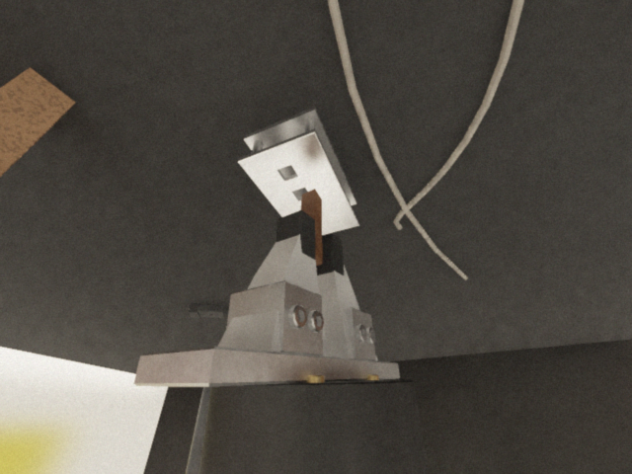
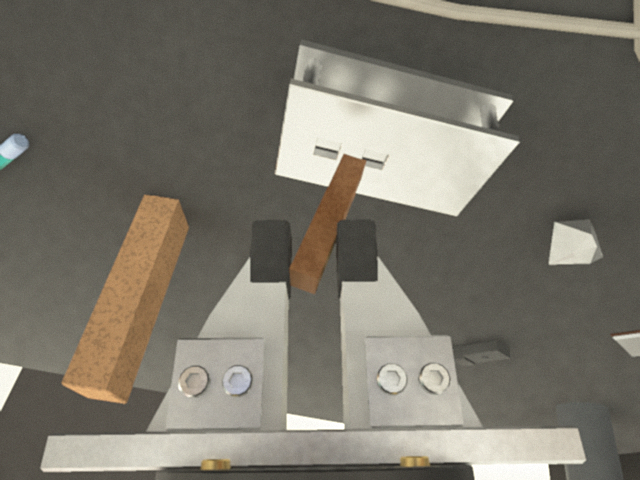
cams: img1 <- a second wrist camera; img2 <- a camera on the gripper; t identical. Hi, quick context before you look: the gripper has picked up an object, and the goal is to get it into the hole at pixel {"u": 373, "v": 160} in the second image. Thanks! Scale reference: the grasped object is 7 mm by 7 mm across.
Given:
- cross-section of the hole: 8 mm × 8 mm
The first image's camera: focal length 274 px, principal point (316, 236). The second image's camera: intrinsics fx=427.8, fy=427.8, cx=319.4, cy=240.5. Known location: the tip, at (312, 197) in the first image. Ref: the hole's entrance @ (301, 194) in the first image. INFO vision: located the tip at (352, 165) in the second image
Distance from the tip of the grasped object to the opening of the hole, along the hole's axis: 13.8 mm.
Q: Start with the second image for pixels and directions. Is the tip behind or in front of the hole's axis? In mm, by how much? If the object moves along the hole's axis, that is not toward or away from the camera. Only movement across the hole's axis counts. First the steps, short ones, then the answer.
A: The second image: tip at (352, 165), hole at (373, 160)
The first image: tip at (312, 197), hole at (301, 194)
Let g be the gap along the axis, d the offset away from the second image's camera, and s the offset to the right in the second image
s ≈ -6.3 mm
In the second image it looks 2.0 mm out along the axis: 0.73 g + 0.68 d + 0.02 s = 2.0
In the first image it looks 5.1 mm across the axis (right is positive): -0.77 d + 0.64 s = 5.1
Solving: g = 14.0 mm, d = -11.9 mm
So: 11.9 mm in front

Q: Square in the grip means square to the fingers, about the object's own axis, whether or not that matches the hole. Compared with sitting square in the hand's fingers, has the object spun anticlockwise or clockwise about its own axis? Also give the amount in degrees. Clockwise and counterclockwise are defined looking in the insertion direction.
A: 7° clockwise

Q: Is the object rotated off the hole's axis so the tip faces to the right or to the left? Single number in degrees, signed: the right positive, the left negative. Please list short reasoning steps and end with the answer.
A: Tip at (352, 165)
30 mm back along its center line: (320, 241)
If it were straight, that would be at (342, 253)
The difference has a component of 22.8 px to the left
At about 3.93 px/mm, that's 22.8 / 3.93 = 5.8 mm
Its rear end leans asin(5.8 / 30) = 11° that way, so its tip points to the right
So: 11

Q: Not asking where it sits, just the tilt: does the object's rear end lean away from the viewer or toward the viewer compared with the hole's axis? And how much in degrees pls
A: 7° toward
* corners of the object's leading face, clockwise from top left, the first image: (302, 194), (314, 188), (321, 199), (309, 205)
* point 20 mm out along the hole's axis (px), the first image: (300, 222)
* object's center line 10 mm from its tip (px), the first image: (311, 208)
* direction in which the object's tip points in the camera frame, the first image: [0.01, -0.65, 0.76]
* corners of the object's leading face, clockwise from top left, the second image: (343, 153), (366, 160), (361, 178), (339, 170)
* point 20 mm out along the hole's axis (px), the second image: (369, 208)
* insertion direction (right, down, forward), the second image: [0.13, -0.84, 0.52]
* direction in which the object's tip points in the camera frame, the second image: [0.32, -0.74, 0.59]
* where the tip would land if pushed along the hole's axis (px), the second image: (356, 132)
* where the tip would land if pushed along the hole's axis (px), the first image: (312, 177)
